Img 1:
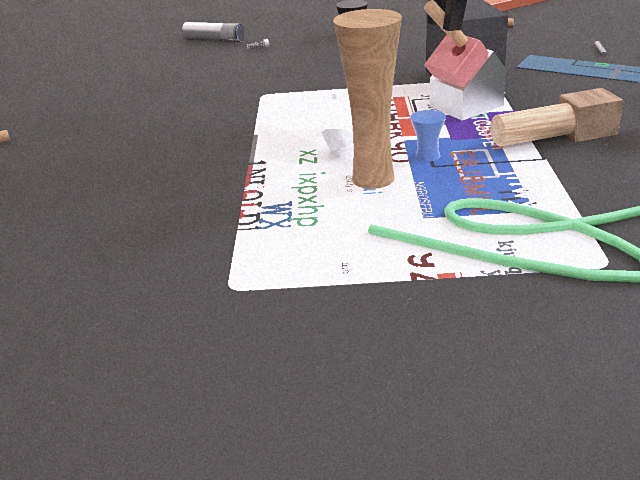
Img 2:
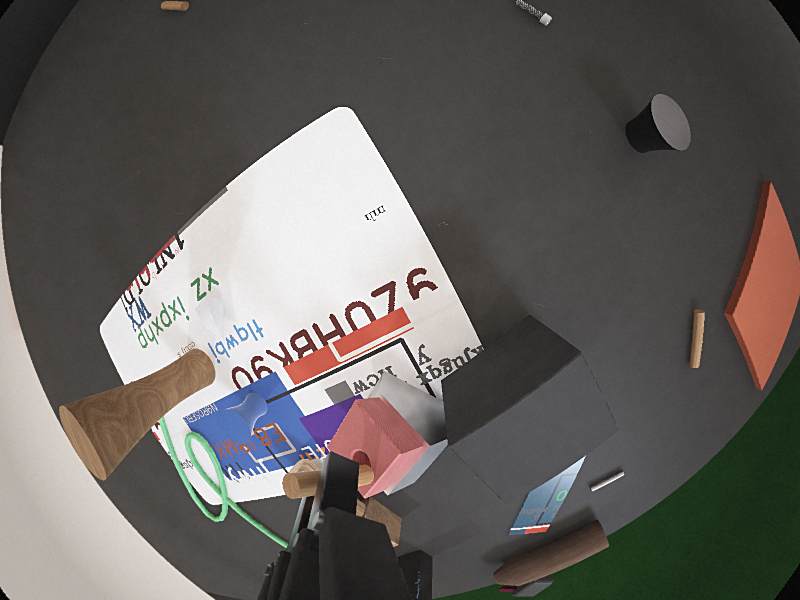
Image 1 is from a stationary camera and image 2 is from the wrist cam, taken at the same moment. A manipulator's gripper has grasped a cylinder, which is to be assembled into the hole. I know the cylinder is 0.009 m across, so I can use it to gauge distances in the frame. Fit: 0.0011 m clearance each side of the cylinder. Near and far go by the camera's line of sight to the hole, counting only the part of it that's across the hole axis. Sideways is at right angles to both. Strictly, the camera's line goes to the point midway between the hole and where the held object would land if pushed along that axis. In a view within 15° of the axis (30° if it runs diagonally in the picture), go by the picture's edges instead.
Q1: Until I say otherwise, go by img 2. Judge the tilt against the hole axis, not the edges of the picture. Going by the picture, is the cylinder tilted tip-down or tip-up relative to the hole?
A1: tip-down
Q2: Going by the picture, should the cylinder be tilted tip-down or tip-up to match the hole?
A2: tip-up
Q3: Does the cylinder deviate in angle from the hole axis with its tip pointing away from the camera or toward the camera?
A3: away
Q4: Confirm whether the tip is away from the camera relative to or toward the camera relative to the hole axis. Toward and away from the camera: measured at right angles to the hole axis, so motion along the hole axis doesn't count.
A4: toward
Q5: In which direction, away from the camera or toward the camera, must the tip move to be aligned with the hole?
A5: away
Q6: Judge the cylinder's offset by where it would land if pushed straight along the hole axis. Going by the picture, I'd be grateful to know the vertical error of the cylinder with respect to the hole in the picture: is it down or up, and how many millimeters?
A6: Down, 5.6 mm
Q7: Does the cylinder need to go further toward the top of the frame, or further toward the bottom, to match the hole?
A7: Further toward the top
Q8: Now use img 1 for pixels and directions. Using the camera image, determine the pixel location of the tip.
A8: (462, 42)
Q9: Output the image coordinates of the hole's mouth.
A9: (457, 49)
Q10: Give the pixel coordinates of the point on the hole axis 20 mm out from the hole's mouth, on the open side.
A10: (445, 32)
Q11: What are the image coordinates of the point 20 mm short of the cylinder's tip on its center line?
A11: (446, 24)
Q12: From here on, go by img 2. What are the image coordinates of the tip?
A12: (365, 474)
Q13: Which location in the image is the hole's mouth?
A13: (359, 463)
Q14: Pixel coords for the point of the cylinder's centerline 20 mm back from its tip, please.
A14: (333, 480)
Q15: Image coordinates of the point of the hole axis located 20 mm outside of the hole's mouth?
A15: (324, 472)
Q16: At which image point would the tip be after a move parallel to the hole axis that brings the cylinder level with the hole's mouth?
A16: (367, 473)
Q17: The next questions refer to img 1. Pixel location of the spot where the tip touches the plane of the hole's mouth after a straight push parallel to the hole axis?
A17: (463, 43)
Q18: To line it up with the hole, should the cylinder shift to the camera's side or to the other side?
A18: the camera's side
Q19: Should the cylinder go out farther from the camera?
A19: No
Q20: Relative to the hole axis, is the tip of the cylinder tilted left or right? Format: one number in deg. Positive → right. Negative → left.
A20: 5
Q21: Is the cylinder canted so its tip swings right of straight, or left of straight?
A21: Right
